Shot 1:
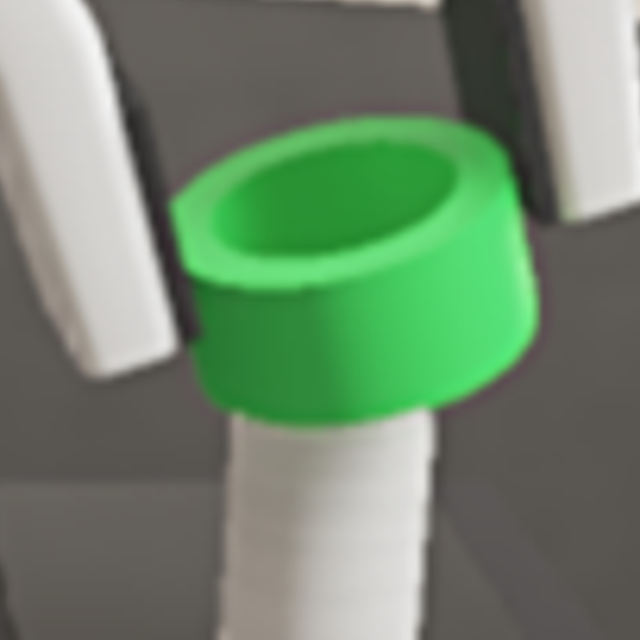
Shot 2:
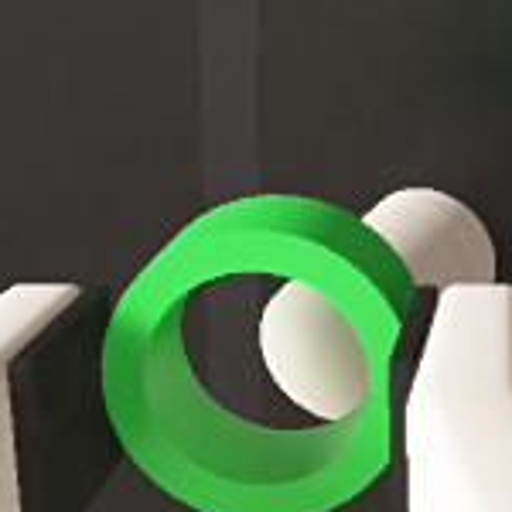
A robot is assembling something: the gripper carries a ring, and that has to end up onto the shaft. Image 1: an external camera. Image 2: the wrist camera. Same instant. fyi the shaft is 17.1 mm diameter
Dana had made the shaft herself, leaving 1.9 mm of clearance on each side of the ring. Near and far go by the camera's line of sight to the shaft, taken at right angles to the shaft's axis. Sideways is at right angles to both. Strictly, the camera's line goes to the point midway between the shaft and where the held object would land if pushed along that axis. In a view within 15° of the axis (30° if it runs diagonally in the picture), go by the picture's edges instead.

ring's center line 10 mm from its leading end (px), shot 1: (342, 237)
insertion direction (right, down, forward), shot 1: [-0.04, 0.96, 0.29]
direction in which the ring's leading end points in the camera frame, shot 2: [0.00, -0.25, 0.97]
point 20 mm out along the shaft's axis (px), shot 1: (347, 189)

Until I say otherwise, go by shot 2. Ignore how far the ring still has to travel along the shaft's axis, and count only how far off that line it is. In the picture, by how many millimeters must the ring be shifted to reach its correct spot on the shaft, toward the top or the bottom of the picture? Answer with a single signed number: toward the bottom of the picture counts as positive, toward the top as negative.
+4.8 mm

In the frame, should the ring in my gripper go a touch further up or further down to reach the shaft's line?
down
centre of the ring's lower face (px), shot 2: (285, 333)
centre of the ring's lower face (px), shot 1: (364, 341)
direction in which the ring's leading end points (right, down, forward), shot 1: [0.24, 0.85, 0.48]
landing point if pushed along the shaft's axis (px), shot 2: (323, 297)
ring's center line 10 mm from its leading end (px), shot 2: (265, 366)
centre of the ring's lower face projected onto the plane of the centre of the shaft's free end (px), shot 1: (358, 435)

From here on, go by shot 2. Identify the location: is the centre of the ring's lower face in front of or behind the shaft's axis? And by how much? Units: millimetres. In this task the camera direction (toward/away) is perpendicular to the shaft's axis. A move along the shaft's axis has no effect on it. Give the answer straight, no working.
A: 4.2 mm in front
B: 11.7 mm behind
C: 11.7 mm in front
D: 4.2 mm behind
A

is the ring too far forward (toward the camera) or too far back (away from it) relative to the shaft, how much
too far forward, 4.2 mm
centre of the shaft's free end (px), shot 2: (332, 352)
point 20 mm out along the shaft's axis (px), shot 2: (237, 446)

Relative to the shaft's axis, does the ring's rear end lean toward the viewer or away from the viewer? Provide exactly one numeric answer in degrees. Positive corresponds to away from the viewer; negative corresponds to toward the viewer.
-19
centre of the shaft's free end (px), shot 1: (332, 414)

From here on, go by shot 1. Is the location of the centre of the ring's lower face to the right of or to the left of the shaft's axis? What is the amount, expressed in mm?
2.4 mm right

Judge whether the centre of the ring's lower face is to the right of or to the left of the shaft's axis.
right
